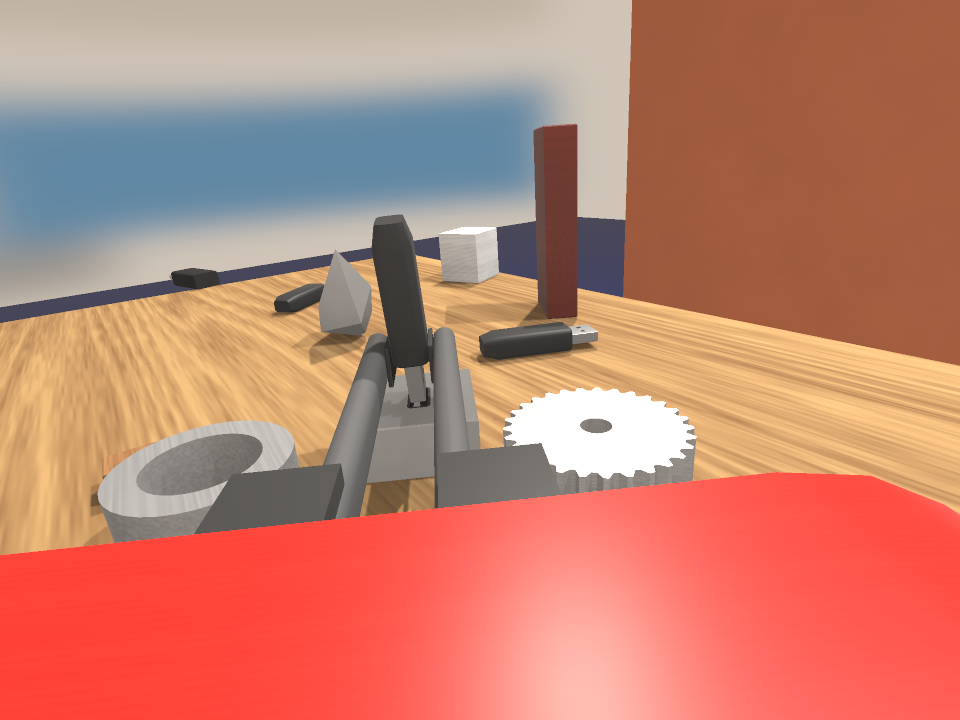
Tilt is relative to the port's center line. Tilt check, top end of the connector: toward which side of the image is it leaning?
Left
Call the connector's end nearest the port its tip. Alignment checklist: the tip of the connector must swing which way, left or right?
left
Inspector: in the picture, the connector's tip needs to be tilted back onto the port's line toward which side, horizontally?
Left
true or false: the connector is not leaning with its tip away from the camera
false
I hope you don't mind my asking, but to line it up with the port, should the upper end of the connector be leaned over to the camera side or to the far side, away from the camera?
Far side
